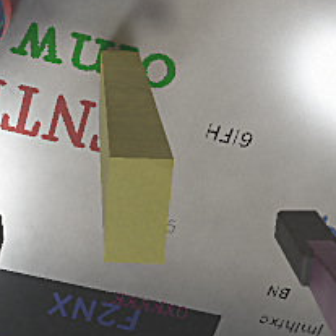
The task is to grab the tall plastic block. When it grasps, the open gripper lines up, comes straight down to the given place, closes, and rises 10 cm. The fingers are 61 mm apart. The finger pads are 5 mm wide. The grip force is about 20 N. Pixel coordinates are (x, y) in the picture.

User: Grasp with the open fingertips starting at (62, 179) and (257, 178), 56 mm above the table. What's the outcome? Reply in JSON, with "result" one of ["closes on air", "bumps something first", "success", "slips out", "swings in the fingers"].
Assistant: {"result": "success"}
